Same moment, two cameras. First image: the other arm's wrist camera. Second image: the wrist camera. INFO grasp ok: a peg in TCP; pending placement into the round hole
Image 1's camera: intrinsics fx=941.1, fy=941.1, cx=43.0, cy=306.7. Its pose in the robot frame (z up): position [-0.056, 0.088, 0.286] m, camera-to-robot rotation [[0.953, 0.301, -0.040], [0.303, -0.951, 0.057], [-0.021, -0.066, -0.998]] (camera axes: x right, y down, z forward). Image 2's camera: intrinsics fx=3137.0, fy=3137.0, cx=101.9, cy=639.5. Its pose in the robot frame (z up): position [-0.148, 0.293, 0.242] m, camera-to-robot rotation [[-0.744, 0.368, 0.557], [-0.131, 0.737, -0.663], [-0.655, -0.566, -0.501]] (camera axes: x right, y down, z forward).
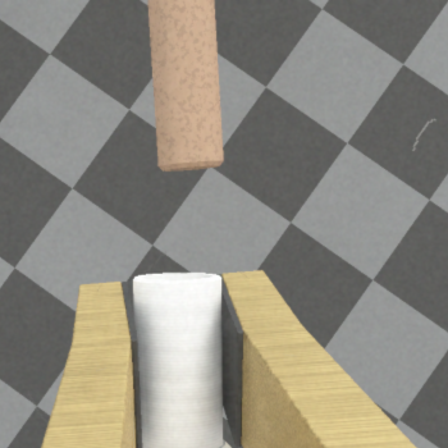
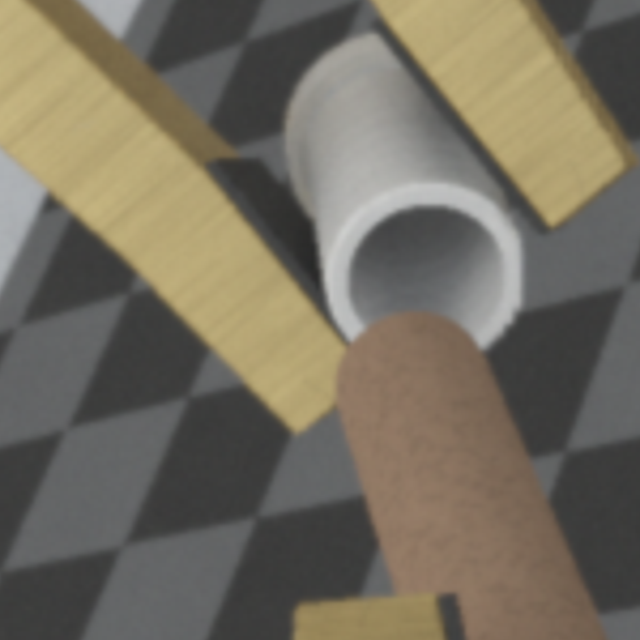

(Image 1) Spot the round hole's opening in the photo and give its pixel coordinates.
(177,276)
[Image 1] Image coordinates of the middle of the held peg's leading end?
(191,168)
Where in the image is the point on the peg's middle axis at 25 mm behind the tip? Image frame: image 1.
(181,19)
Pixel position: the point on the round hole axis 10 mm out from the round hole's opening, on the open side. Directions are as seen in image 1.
(176,219)
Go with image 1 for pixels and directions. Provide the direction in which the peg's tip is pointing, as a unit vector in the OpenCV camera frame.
[0.07, 0.99, 0.08]
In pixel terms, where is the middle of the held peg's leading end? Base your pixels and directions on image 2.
(409,379)
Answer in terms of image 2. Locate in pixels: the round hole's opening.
(426,279)
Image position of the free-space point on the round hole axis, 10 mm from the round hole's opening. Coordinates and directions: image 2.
(438,327)
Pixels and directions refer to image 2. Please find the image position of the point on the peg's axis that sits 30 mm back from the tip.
(477,561)
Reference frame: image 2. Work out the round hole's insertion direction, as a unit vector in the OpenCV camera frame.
[0.00, -0.46, 0.89]
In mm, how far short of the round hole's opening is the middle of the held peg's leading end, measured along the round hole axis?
18.6 mm
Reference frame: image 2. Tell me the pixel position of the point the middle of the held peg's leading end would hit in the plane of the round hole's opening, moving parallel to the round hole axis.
(389,285)
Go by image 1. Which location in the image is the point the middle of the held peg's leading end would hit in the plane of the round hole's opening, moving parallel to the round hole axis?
(192,277)
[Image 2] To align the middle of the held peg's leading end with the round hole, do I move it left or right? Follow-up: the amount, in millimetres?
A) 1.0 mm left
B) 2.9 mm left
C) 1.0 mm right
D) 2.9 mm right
D
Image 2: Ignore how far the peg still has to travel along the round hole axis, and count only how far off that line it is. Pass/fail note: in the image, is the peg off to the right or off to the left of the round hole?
Off to the left
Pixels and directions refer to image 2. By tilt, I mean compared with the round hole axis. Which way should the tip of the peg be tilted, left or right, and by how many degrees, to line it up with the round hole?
Right, 3 degrees
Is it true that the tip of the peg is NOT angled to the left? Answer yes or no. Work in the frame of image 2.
no
